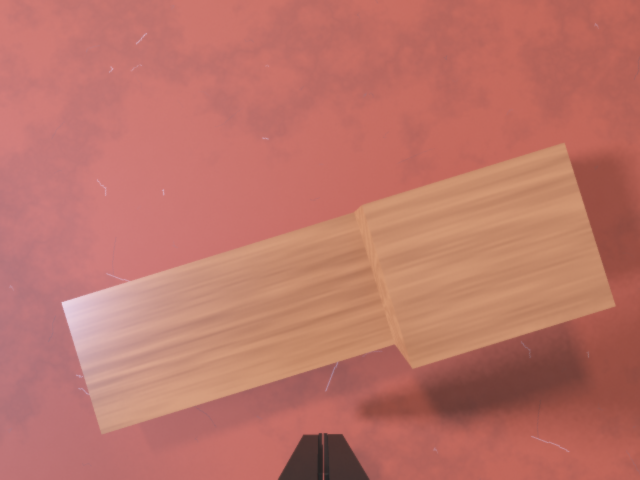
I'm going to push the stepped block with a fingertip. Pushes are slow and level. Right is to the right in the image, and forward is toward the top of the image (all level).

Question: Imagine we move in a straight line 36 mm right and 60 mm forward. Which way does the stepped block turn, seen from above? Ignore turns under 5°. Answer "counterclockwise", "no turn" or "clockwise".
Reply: counterclockwise

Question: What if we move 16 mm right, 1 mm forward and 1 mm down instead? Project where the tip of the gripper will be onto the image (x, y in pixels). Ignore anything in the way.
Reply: [377, 437]

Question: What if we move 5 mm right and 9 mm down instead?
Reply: [337, 427]

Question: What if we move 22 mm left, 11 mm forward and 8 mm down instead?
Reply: [255, 395]
